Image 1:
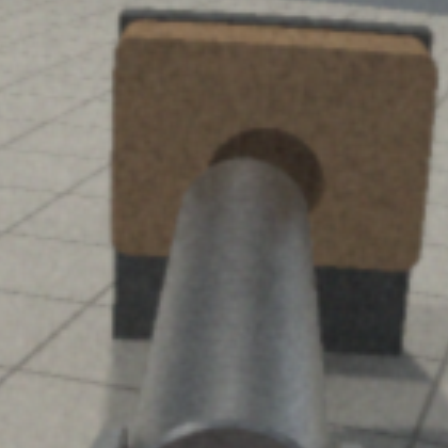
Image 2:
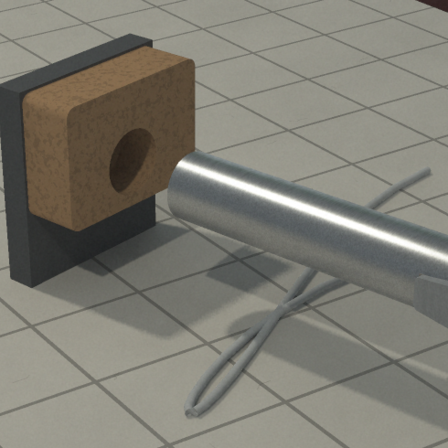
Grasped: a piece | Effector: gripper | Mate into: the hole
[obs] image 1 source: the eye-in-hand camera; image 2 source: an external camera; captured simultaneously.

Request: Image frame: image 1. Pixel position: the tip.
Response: (243, 221)
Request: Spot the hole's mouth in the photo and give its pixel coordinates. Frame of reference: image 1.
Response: (264, 185)
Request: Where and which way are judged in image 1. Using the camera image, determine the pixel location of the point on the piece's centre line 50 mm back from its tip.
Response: (239, 300)
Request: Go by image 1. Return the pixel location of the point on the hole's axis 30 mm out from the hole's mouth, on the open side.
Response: (264, 220)
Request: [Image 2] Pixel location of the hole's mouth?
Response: (133, 161)
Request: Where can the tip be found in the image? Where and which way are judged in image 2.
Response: (190, 185)
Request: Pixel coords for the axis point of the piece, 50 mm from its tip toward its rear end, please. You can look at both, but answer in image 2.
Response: (288, 220)
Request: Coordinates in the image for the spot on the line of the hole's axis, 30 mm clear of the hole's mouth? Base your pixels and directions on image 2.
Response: (186, 180)
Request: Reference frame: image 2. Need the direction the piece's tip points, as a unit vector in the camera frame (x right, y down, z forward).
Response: [-0.71, -0.34, 0.62]
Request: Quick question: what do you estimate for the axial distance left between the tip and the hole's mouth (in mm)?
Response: 36 mm
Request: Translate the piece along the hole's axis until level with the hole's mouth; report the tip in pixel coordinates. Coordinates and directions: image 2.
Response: (125, 161)
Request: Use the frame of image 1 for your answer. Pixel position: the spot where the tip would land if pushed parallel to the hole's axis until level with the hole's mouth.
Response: (245, 177)
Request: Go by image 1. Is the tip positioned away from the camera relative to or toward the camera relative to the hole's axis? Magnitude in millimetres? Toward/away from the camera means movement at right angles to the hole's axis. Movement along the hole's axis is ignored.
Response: toward, 2 mm
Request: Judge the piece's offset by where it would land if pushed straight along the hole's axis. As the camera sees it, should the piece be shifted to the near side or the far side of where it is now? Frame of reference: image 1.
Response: the far side
